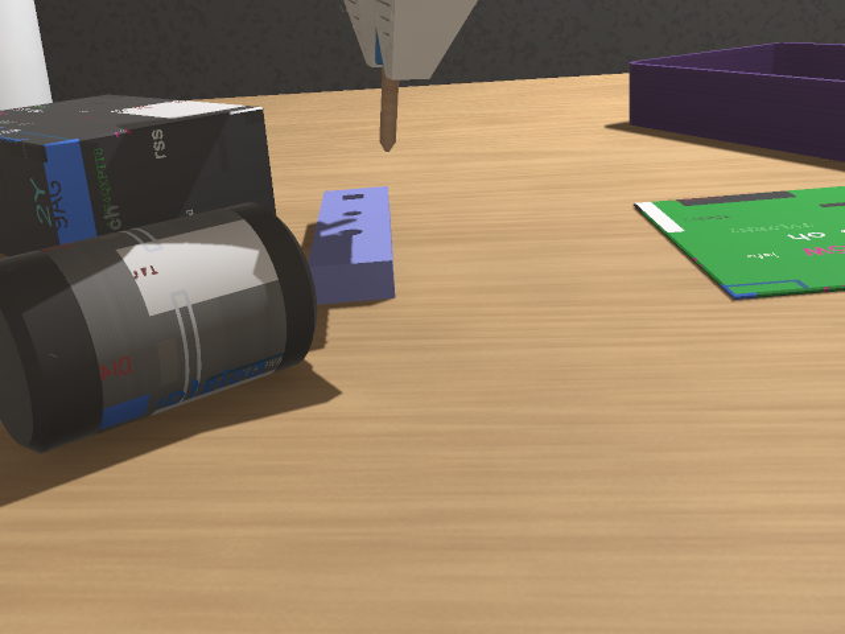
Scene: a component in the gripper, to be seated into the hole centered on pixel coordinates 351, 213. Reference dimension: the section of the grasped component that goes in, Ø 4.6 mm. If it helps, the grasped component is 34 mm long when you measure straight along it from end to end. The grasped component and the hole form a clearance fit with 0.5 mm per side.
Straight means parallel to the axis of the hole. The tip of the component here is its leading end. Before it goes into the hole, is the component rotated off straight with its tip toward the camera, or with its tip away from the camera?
It's rotated with its tip away from the camera.
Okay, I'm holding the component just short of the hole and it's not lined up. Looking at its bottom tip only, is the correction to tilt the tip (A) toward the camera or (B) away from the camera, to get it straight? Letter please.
A
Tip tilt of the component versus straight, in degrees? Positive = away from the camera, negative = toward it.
+7°
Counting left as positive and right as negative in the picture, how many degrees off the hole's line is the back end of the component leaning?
-7°
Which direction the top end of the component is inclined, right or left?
It is inclined to the right.
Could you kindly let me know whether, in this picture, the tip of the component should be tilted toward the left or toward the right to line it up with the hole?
The tip should be tilted toward the right.
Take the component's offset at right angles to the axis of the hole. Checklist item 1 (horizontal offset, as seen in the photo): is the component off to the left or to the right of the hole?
Right
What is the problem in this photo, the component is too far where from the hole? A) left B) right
B
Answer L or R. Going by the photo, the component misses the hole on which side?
R
